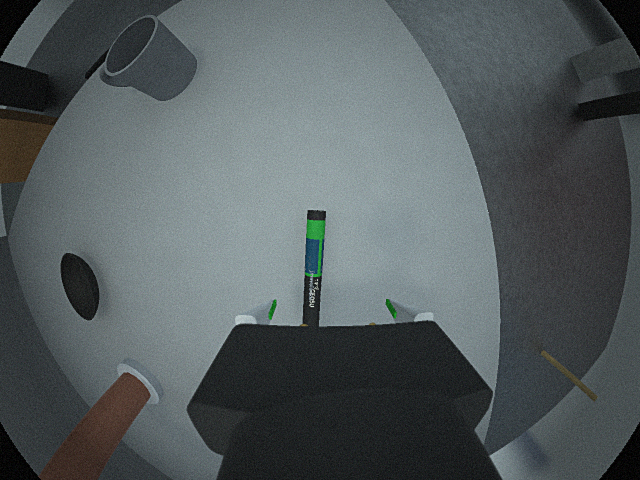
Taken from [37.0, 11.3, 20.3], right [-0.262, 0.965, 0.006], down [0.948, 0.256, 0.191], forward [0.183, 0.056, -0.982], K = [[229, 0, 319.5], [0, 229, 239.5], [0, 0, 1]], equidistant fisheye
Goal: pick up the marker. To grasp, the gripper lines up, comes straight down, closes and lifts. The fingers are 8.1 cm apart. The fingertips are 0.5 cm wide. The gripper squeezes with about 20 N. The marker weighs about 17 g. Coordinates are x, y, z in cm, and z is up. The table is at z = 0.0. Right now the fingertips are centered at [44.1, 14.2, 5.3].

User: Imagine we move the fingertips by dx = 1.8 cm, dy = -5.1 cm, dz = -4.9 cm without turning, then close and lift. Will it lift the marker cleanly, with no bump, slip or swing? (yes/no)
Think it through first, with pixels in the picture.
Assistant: Open fingertips: [231, 281] and [314, 283]
Their height above the table: 0.4 cm
Way in: a finger hits the marker at [314, 287].
Answer: no

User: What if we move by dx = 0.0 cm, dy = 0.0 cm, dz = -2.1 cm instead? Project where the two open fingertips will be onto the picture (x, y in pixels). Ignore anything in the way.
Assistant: [280, 291] and [378, 290]

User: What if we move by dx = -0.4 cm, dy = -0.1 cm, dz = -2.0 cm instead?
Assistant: [280, 286] and [379, 286]

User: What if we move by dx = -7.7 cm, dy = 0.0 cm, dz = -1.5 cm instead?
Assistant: [303, 198] and [410, 201]

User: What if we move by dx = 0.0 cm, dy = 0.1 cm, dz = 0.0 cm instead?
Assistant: [278, 302] and [387, 301]

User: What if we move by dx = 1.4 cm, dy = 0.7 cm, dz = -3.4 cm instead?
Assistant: [287, 301] and [376, 300]

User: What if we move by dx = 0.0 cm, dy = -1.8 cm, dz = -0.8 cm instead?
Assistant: [256, 291] and [362, 292]

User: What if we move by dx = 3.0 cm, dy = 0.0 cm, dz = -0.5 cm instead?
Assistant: [270, 331] and [370, 331]
